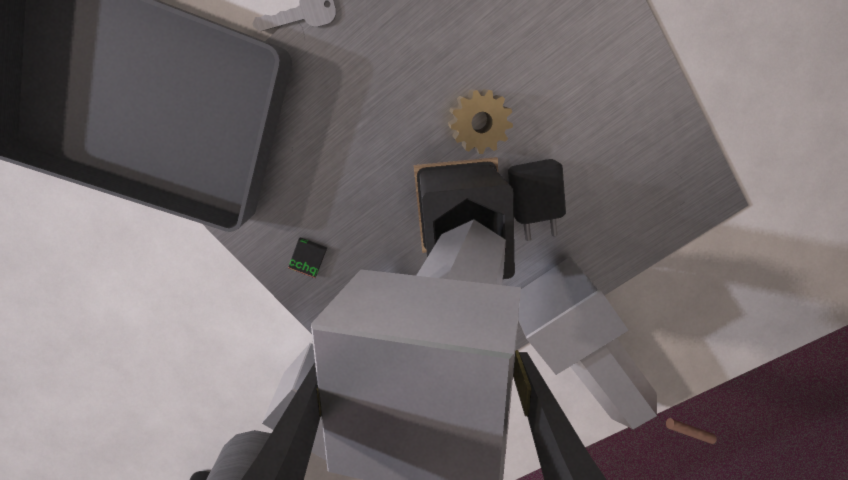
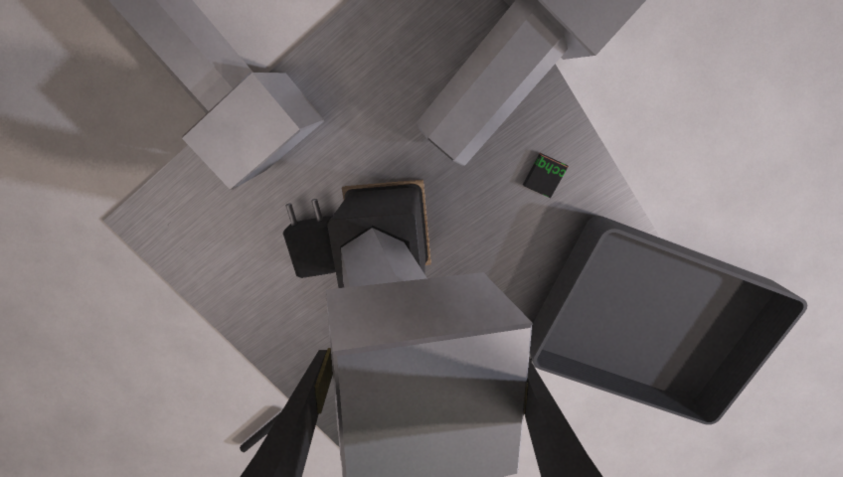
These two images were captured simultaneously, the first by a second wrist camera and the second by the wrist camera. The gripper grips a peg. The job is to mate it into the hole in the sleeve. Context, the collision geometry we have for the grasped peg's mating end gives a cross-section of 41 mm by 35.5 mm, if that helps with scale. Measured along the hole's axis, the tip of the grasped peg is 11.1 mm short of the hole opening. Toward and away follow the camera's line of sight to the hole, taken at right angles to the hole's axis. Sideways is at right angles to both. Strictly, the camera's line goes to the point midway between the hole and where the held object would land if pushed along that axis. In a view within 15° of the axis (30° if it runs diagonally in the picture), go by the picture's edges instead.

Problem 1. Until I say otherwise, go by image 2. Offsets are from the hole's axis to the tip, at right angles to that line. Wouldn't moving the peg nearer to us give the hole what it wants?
No
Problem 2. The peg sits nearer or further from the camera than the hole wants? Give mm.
Nearer, 5.1 mm.
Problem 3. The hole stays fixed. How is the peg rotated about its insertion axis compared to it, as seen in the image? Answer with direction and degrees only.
clockwise 5 degrees
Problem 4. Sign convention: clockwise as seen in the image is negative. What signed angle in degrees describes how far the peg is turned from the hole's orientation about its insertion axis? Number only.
-5
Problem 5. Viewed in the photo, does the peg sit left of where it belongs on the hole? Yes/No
Yes
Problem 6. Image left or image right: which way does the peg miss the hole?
Image left
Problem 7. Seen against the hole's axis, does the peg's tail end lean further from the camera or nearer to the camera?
nearer
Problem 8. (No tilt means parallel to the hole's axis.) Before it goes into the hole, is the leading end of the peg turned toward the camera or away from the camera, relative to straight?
away
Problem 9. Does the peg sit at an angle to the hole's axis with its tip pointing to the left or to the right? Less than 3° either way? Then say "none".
left
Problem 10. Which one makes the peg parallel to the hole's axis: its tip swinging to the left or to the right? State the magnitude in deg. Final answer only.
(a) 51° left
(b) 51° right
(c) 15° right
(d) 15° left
c
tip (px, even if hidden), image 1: (472, 253)
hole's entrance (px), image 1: (469, 237)
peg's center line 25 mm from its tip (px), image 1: (465, 272)
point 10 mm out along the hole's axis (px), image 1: (472, 243)
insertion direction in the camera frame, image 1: [-0.03, -0.35, 0.94]
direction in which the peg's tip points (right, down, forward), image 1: [0.25, -0.36, 0.90]
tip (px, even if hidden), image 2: (373, 261)
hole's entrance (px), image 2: (376, 262)
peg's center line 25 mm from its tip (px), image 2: (380, 279)
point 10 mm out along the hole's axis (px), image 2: (374, 269)
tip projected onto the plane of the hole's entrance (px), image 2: (375, 253)
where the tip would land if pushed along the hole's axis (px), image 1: (470, 246)
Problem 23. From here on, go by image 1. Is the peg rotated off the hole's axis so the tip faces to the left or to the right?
right
